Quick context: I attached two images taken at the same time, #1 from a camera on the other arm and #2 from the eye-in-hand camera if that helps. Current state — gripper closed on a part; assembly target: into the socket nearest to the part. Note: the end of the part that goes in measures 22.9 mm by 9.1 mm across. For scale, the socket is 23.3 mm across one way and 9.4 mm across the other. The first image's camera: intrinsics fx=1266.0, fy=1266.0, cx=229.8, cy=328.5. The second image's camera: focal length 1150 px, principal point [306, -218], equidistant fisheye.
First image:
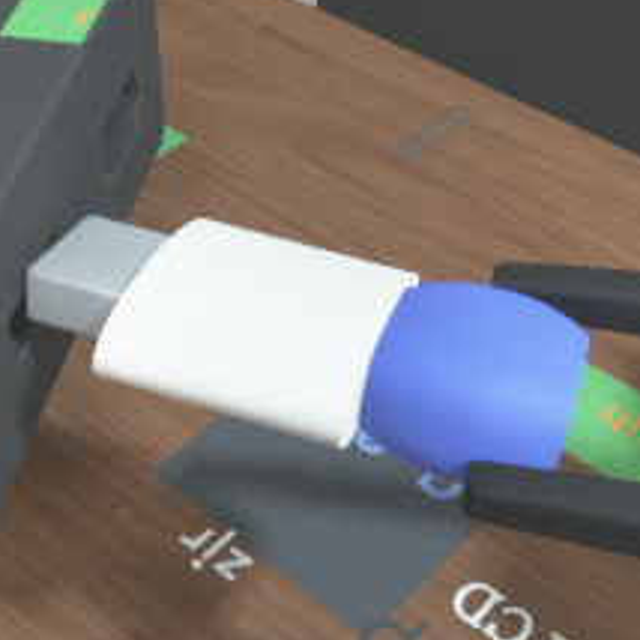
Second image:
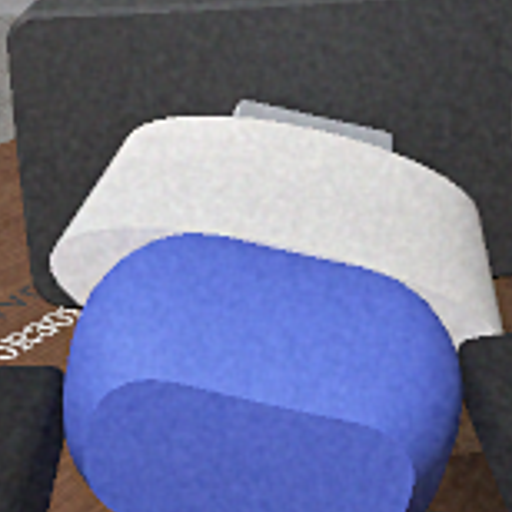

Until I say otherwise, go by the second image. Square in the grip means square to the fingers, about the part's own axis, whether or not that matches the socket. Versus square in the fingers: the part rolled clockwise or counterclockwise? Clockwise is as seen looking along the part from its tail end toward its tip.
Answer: clockwise
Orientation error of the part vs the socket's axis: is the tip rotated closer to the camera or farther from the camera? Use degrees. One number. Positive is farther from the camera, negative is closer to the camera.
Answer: -1
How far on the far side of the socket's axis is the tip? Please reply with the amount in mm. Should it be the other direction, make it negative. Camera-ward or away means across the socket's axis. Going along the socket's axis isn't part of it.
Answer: -3.5
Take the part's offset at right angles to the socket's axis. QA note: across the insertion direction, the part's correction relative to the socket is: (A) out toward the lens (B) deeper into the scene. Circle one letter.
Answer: B
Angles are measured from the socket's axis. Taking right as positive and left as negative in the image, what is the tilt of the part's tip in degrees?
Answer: 8°
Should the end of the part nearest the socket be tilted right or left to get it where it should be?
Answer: left
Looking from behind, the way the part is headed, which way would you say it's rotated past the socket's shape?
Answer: Clockwise.
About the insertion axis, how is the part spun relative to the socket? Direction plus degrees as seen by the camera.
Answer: CW 16°
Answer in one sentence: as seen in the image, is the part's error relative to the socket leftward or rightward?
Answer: Its error is rightward.
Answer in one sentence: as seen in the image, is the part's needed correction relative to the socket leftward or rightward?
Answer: Its needed correction is leftward.
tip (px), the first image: [58, 264]
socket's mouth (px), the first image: [38, 294]
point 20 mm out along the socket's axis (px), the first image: [155, 311]
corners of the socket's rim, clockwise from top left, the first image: [57, 226], [64, 268], [18, 364], [9, 323]
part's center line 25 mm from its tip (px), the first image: [200, 304]
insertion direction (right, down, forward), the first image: [-0.97, -0.14, 0.18]
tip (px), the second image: [309, 143]
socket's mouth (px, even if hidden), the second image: [287, 165]
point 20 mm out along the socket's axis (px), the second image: [295, 209]
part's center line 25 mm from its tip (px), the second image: [298, 207]
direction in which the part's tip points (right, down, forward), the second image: [0.06, -0.02, 1.00]
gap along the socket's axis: 2.9 mm
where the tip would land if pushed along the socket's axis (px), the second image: [308, 137]
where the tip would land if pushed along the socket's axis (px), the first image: [41, 262]
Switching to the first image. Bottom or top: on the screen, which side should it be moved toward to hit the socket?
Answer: bottom
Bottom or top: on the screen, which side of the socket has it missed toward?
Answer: top
